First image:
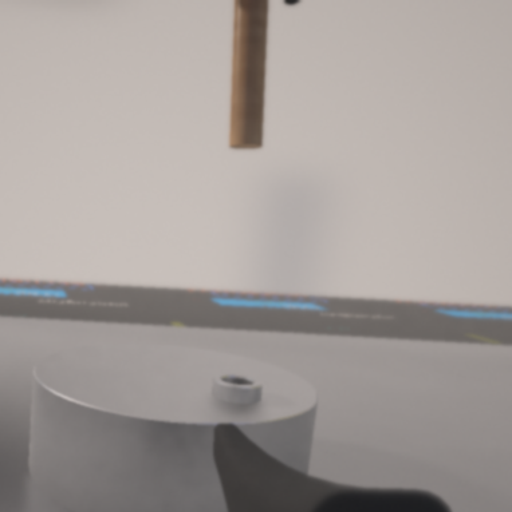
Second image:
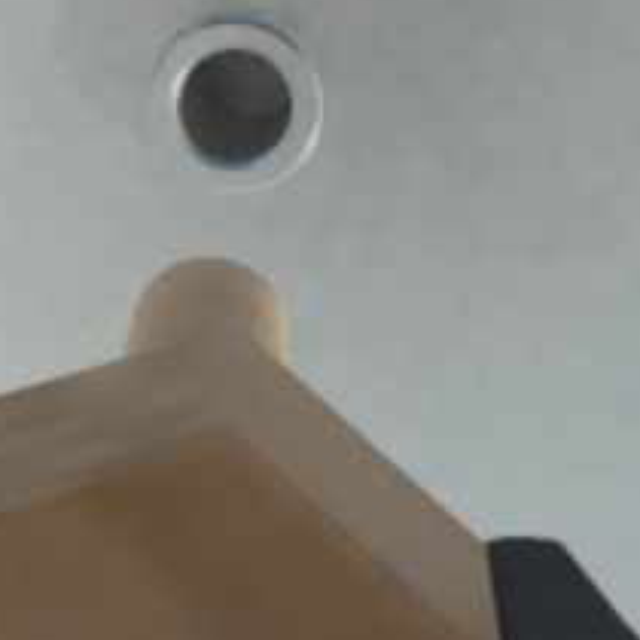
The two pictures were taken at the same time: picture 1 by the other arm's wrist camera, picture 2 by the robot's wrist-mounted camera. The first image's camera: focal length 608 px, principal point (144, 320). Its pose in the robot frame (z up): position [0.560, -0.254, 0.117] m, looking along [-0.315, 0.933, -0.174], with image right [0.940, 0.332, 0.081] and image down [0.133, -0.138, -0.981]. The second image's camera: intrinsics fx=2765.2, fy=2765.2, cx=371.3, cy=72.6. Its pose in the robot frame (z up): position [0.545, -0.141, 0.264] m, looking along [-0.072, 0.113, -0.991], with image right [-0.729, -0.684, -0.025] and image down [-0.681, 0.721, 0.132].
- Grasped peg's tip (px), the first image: (245, 146)
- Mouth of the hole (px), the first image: (237, 379)
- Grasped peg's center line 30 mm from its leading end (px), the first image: (251, 7)
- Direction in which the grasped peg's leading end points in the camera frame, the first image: [-0.02, 0.99, 0.13]
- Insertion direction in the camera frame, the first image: [-0.08, 0.98, 0.17]
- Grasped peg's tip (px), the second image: (209, 333)
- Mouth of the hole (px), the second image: (234, 107)
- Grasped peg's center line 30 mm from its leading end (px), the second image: (175, 562)
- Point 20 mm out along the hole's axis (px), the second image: (209, 154)
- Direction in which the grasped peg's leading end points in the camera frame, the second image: [-0.02, -0.19, 0.98]
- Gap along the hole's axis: 54.5 mm
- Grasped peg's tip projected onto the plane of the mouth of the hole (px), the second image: (276, 151)
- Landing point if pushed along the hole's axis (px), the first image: (221, 376)

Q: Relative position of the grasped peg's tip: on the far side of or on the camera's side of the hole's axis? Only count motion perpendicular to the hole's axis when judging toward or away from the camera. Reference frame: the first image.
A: Far side

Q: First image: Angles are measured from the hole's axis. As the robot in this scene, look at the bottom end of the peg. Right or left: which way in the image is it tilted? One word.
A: right

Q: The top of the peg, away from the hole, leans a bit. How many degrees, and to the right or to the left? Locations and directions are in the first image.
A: 4° to the left

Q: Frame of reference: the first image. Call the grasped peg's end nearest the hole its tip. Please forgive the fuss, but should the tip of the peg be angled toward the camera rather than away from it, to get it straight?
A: No

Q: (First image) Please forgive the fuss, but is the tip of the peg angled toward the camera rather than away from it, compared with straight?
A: Yes
